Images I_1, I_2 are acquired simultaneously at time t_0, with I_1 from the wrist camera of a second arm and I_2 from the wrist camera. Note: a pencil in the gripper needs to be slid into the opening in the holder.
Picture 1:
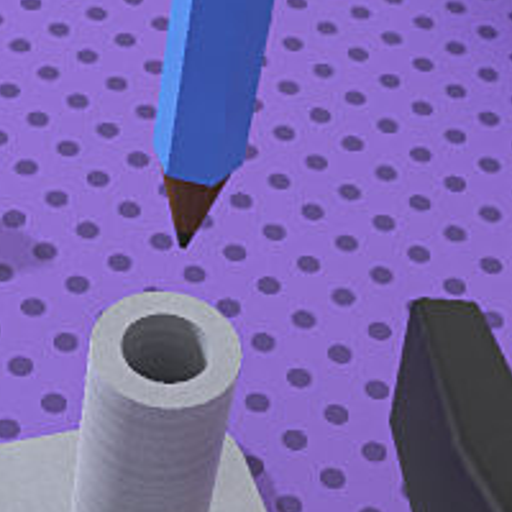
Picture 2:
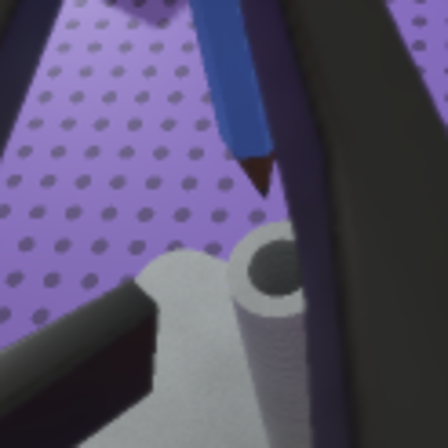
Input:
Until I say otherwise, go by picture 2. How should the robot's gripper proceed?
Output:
It's lined up and straight, so push it straight in.
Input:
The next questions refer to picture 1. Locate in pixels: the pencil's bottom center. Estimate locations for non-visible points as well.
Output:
(182, 245)
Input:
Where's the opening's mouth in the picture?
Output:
(166, 348)
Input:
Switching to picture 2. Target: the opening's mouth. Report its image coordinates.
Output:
(280, 267)
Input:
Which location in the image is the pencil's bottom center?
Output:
(264, 195)
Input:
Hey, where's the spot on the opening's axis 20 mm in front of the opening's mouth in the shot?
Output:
(264, 192)
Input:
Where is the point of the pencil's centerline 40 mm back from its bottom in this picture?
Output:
(228, 23)
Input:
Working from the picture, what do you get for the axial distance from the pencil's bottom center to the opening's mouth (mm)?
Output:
19.2 mm
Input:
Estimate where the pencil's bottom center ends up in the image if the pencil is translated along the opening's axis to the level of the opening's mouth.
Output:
(280, 267)
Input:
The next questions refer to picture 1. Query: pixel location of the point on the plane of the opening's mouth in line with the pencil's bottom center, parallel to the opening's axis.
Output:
(166, 348)
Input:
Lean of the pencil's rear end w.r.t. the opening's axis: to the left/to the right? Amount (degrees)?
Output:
0 degrees
